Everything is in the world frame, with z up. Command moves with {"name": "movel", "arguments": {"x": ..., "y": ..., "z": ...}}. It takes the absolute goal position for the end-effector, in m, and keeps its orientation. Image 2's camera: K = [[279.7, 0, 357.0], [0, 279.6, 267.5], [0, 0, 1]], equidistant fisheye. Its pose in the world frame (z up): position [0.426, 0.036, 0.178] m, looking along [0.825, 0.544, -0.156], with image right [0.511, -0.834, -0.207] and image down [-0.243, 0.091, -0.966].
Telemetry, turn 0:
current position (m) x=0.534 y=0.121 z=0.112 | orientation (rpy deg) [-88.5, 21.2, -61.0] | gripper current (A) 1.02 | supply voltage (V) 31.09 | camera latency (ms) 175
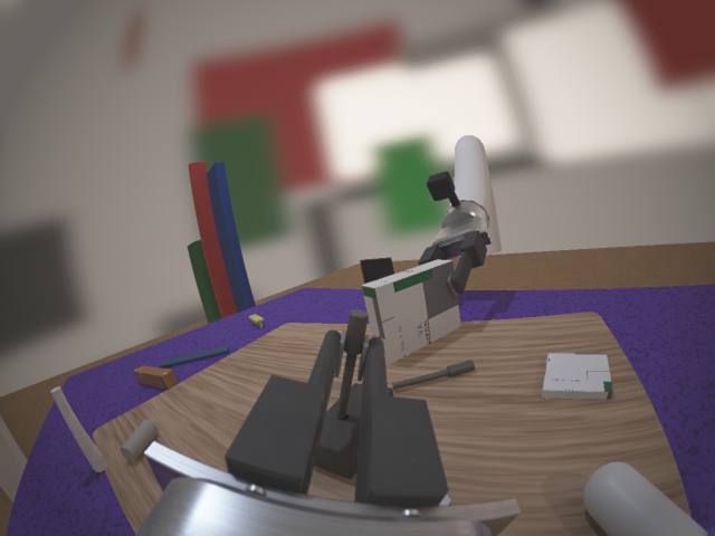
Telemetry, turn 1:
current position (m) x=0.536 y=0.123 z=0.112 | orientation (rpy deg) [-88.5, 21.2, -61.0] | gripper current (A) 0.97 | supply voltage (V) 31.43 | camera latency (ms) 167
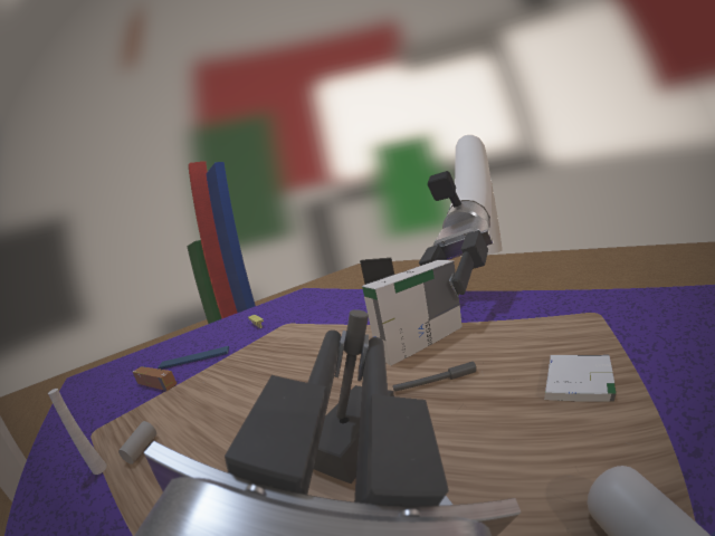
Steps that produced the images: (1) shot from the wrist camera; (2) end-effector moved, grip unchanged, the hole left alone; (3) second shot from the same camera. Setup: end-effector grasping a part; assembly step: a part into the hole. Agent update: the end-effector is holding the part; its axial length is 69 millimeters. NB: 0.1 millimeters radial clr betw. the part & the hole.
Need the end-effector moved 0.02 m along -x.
{"name": "movel", "arguments": {"x": 0.516, "y": 0.123, "z": 0.112}}

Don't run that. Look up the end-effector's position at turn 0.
x=0.534 y=0.121 z=0.112

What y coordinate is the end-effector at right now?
0.123
